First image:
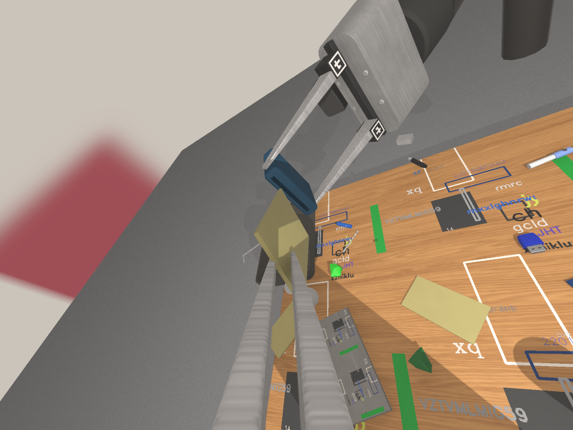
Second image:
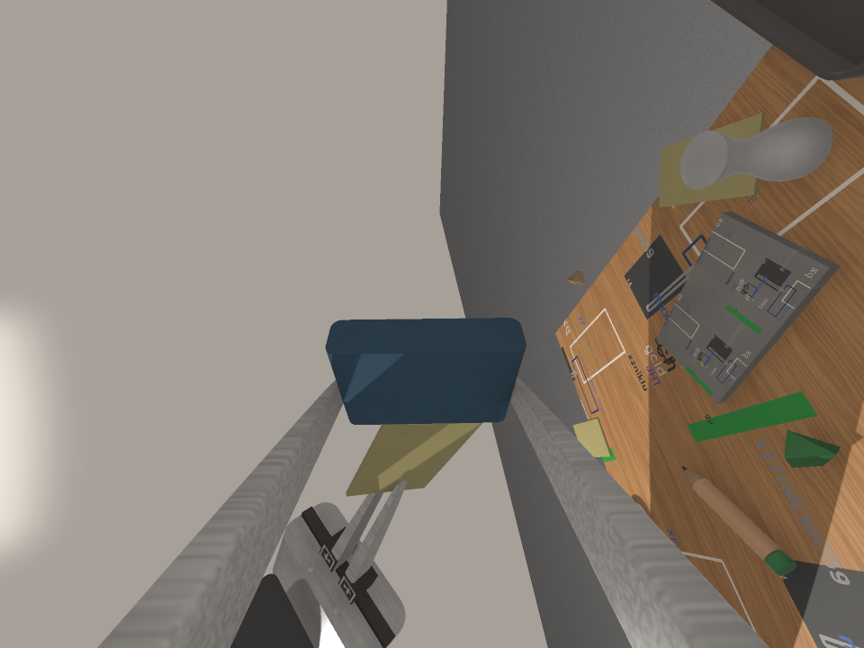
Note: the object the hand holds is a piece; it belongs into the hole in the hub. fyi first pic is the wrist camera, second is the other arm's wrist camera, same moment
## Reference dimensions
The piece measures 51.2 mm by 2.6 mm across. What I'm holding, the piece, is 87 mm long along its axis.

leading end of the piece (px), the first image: x=294, y=213
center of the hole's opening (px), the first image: x=291, y=195
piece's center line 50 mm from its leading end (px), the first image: x=288, y=239
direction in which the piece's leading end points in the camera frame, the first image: [0.11, -0.36, 0.92]
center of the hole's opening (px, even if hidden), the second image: x=426, y=406
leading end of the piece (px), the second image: x=436, y=421
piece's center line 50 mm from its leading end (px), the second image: x=404, y=465
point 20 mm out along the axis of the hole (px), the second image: x=426, y=429
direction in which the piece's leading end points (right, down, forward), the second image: [0.36, -0.68, -0.64]
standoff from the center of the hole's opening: 20.0 mm
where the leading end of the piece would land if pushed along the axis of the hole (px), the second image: x=437, y=397
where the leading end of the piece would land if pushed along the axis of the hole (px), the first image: x=291, y=200
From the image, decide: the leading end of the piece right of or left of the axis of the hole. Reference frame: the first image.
left
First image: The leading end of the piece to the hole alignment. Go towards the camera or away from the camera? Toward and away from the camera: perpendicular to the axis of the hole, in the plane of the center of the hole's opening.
towards
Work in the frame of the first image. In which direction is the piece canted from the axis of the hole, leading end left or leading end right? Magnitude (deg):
right, 9 degrees
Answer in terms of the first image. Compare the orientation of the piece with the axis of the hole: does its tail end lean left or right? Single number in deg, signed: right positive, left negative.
-9
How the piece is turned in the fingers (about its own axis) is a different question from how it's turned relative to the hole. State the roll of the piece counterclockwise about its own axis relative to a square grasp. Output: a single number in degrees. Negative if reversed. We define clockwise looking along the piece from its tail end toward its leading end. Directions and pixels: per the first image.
30
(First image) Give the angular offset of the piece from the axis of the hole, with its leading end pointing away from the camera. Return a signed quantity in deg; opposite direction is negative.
19
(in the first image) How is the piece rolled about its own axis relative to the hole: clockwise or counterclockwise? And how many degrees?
clockwise, 12 degrees
